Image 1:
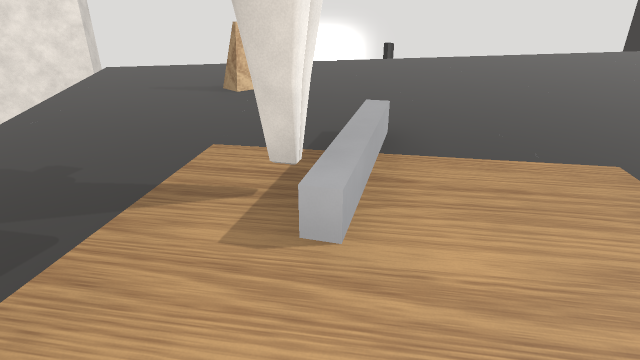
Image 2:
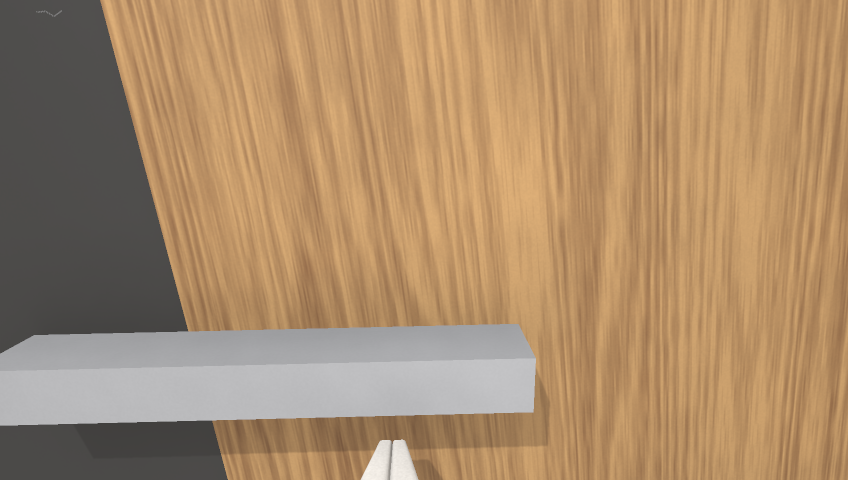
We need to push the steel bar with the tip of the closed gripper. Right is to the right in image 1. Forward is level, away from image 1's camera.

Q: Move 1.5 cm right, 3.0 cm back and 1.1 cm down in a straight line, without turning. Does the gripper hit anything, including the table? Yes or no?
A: Yes
